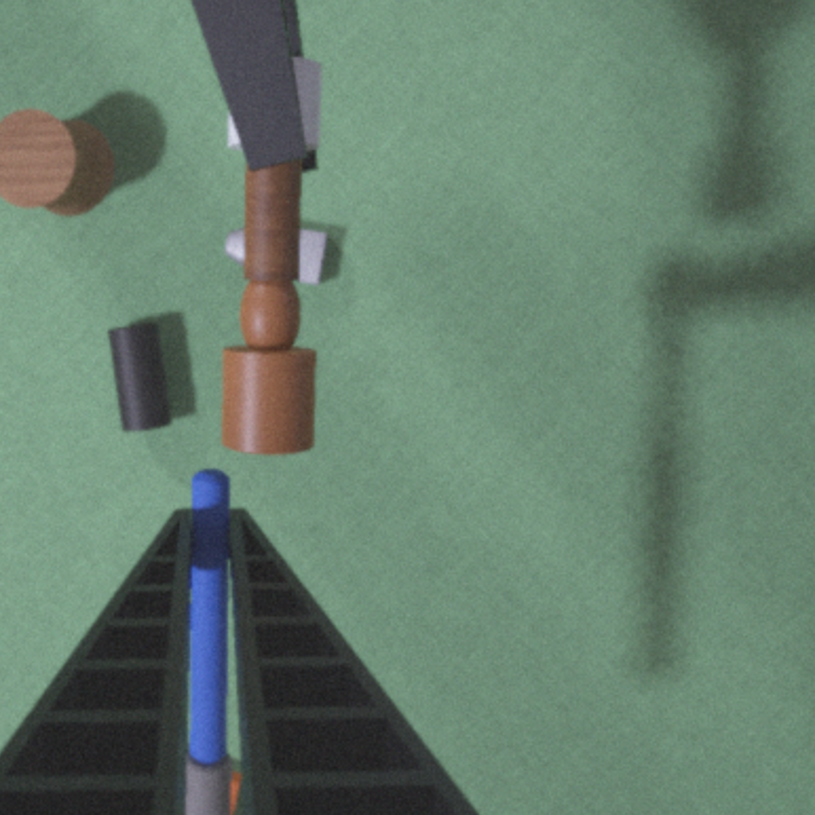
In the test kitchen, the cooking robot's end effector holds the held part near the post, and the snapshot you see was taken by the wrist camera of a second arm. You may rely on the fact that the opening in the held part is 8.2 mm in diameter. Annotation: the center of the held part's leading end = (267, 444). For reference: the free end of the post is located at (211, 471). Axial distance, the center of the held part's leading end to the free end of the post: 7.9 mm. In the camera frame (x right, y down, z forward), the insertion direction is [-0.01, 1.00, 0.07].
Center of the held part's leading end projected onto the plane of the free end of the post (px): (267, 484)
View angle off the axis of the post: 76°
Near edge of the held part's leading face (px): (269, 455)
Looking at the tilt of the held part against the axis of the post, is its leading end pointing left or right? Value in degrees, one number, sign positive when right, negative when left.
0
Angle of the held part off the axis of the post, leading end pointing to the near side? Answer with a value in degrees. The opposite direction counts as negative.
0
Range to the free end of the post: 18.9 cm
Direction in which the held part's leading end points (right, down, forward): [-0.02, 1.00, 0.07]
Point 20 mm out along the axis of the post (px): (212, 377)
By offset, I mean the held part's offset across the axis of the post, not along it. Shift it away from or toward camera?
Away
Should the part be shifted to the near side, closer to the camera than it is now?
No
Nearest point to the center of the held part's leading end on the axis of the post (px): (211, 434)
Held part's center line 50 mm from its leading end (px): (273, 191)
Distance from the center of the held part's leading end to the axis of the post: 14.9 mm
